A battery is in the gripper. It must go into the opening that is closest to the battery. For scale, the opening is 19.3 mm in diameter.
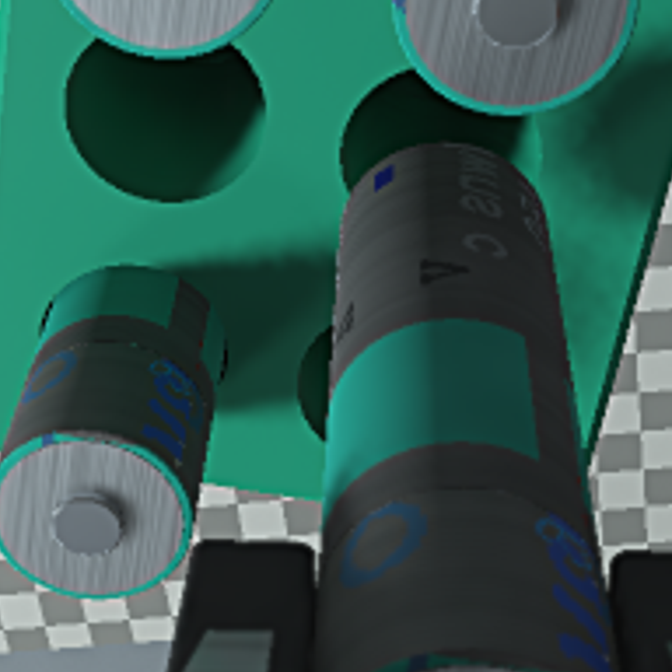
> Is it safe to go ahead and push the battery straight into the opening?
Yes. It's lined up and straight, so slide it straight in.

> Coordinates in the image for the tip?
(443, 234)

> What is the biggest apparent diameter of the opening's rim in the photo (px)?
202 px

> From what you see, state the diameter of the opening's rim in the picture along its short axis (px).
181 px

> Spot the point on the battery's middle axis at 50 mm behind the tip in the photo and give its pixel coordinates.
(461, 604)

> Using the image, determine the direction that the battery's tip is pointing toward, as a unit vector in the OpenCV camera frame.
[0.03, -0.46, 0.89]

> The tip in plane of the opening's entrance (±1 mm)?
No

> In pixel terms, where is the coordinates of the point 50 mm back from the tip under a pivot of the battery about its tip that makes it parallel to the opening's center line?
(459, 602)

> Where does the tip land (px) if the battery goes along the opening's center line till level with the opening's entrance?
(440, 161)
